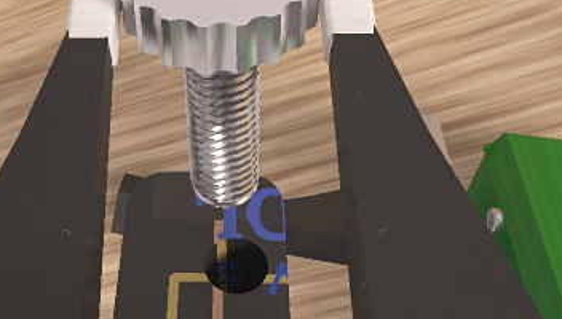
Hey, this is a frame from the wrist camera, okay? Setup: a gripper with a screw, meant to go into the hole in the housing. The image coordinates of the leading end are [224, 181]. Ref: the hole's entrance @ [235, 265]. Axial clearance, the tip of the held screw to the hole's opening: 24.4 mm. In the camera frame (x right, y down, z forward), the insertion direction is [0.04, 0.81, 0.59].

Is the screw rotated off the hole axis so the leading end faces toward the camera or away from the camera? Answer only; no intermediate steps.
away
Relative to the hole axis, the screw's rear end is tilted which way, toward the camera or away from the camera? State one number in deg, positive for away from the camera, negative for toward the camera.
-2
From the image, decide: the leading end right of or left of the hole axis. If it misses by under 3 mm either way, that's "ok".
ok
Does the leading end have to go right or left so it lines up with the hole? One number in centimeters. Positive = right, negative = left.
0.19
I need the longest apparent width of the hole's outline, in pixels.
65 px
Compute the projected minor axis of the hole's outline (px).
55 px
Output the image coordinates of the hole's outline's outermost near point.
[236, 294]
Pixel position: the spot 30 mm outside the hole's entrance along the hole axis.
[235, 159]
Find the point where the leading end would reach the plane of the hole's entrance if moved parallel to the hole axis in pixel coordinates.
[226, 265]
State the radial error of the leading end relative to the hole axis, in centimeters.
0.19 cm
